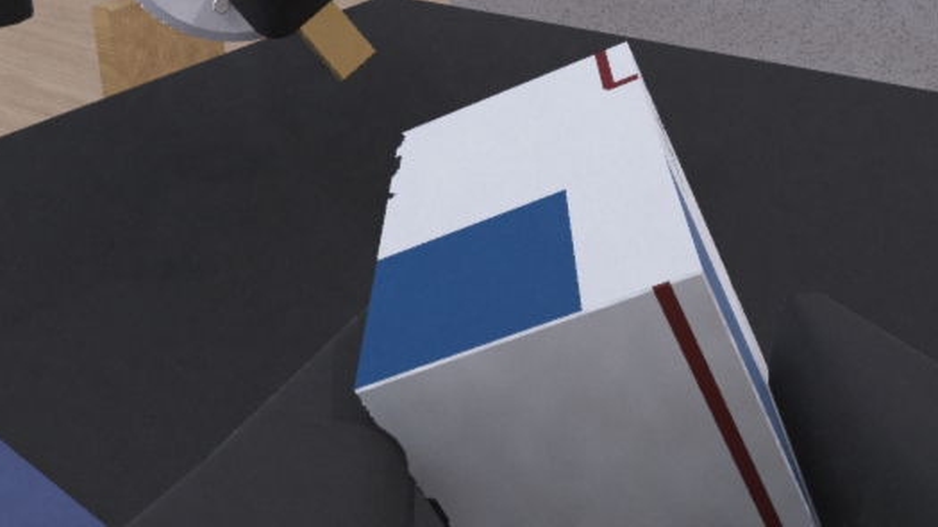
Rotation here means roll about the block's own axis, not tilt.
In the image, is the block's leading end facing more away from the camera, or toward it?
away
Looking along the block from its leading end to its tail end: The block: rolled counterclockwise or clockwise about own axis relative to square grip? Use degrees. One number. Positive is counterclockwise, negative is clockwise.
-25
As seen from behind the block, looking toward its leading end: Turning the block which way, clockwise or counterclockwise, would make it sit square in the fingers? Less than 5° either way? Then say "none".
clockwise
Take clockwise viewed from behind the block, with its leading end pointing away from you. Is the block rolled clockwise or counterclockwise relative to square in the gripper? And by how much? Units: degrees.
counterclockwise, 25°
